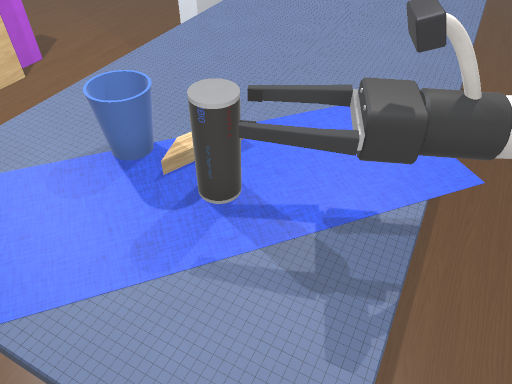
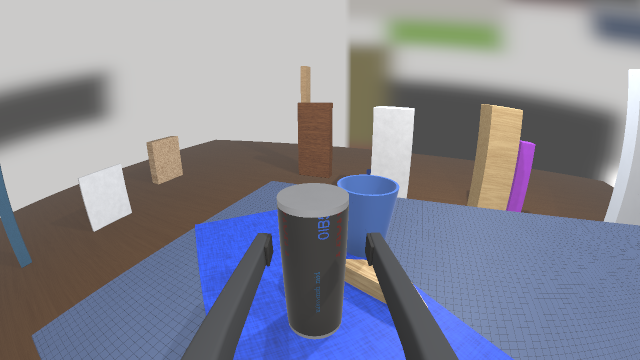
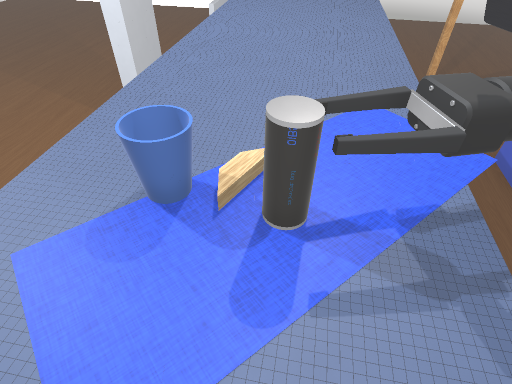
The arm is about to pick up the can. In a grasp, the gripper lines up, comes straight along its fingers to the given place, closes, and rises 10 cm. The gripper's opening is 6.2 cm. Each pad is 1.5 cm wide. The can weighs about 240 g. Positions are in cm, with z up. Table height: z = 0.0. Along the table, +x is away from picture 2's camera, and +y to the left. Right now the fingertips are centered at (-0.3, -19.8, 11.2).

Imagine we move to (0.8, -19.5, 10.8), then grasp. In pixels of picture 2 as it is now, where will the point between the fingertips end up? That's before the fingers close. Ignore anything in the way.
(314, 239)

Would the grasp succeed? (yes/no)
no

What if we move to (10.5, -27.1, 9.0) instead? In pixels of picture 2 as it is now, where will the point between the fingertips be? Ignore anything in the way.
(385, 205)

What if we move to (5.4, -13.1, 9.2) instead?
(245, 226)

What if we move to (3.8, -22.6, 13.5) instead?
(355, 188)

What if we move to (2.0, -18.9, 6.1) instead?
(308, 278)
